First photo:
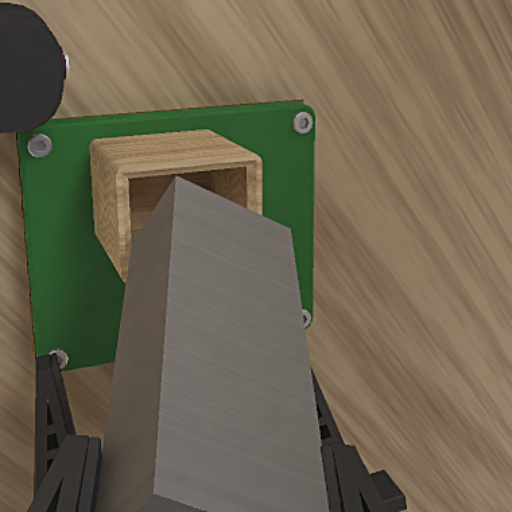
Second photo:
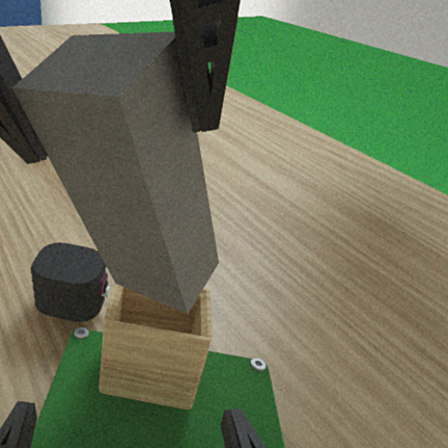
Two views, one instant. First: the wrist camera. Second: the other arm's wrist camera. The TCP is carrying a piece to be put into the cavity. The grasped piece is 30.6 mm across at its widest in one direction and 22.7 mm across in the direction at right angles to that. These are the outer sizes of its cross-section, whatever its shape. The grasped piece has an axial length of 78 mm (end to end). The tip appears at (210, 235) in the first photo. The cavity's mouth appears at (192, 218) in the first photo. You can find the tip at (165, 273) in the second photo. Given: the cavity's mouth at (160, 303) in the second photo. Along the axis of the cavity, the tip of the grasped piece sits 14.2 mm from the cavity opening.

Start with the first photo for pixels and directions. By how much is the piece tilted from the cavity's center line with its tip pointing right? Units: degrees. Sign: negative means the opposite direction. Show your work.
Tip at (210, 235)
50 mm back along its center line: (209, 409)
If it were straight, that would be at (301, 322)
The difference has a component of 78.6 px left
At about 5.28 px/mm, that's 78.6 / 5.28 = 14.9 mm
Its rear end leans asin(14.9 / 50) = 17° that way, so its tip points right
Answer: 17
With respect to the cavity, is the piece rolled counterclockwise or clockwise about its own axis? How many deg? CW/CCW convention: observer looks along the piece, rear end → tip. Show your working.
Across its tip, its midline runs from (153, 210) to (265, 260)
Matched to the cavity, that would run from (146, 233) to (274, 237)
So it's rolled about 28° clockwise
Answer: Clockwise, 28°
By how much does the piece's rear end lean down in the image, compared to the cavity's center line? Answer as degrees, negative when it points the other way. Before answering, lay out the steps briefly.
Tip at (210, 235)
50 mm back along its center line: (209, 409)
If it were straight, that would be at (301, 322)
The difference has a component of 90.1 px down in the image
At about 5.13 px/mm, that's 90.1 / 5.13 = 17.6 mm
Its rear end leans asin(17.6 / 50) = 21° that way, so its tip points up in the image
Answer: 21
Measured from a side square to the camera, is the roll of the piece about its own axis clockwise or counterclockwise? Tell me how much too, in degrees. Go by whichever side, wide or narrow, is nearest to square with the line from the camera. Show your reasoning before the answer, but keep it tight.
Across its tip, its midline runs from (153, 210) to (265, 260)
Square to the camera, that would run from (146, 235) to (274, 236)
So it's rolled about 30° clockwise
Answer: Clockwise, 30°
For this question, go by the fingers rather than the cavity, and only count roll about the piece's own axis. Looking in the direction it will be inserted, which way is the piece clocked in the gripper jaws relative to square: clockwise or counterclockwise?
Clockwise
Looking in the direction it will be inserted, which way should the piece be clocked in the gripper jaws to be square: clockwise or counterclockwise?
Counterclockwise
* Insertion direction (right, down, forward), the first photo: [-0.29, -0.22, 0.93]
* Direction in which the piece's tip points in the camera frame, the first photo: [0.03, -0.55, 0.83]
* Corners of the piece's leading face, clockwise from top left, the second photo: (147, 239), (219, 262), (187, 314), (115, 283)
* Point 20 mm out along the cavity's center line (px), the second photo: (168, 260)
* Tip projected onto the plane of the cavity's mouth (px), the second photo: (160, 303)
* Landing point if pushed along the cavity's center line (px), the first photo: (192, 219)
